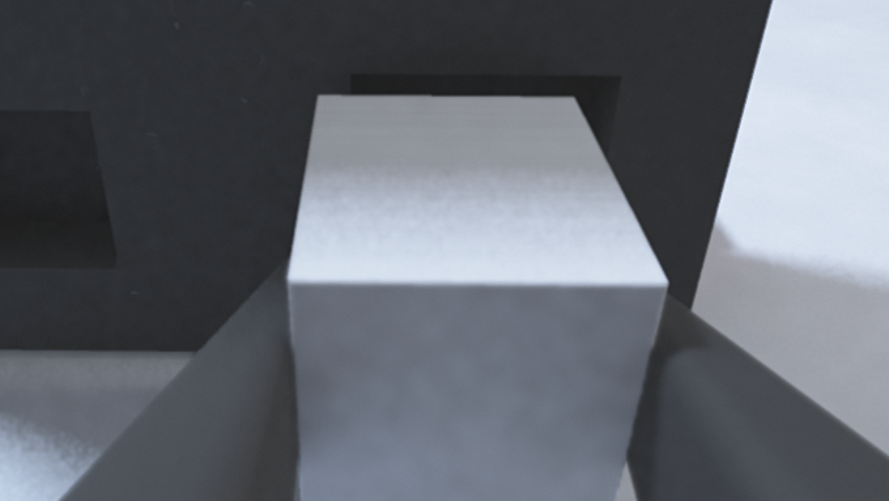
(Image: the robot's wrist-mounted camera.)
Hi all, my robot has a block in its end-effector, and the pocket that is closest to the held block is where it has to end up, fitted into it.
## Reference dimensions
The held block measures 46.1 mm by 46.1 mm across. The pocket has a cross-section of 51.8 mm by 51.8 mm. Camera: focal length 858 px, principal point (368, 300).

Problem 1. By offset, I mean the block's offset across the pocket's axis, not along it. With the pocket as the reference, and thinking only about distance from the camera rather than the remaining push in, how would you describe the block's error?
Closer to the camera than the target

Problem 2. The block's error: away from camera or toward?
Toward the camera.

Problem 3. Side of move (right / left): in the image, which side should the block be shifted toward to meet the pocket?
Right

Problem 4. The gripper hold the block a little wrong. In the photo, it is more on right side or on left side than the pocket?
Left side

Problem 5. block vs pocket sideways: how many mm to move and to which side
7.2 mm, right
